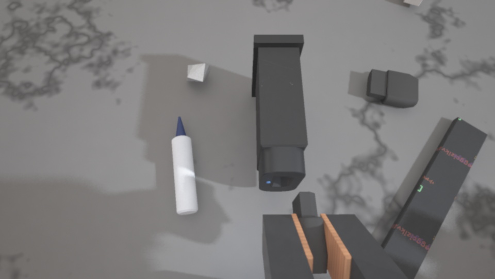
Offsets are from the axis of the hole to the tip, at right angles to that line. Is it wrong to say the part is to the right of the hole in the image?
No

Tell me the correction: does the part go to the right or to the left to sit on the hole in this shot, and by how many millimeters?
To the left, 10 millimeters

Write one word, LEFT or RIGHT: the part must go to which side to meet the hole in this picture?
LEFT

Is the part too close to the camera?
Yes.

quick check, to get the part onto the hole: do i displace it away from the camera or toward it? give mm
away from the camera, 6 mm
